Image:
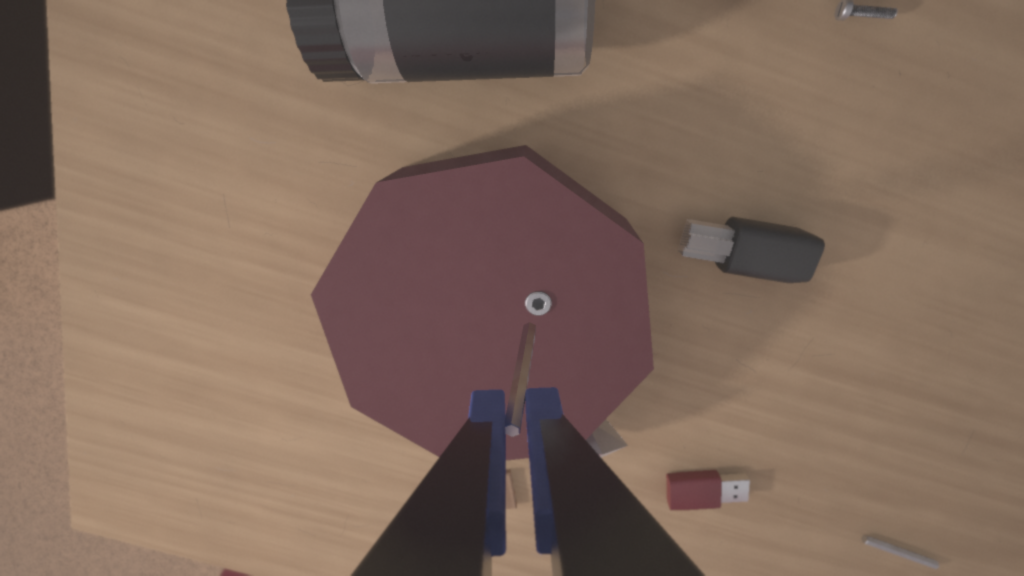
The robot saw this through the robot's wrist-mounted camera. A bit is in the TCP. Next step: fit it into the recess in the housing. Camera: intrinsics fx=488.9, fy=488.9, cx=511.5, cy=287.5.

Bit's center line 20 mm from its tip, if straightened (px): (528, 364)
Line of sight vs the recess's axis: 24°
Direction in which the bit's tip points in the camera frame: [0.13, -0.50, 0.86]
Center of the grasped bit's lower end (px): (529, 327)
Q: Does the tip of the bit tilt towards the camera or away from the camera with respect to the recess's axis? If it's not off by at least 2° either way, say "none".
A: Towards
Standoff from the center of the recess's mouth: 18.2 mm
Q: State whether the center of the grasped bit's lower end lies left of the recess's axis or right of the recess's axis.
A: Left
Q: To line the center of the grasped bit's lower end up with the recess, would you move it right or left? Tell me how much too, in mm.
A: 2.5 mm right
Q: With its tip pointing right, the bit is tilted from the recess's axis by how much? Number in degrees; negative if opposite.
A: 5
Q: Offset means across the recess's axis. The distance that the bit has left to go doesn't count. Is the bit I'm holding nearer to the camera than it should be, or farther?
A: It's nearer than it should be.
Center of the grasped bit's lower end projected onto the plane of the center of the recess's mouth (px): (530, 301)
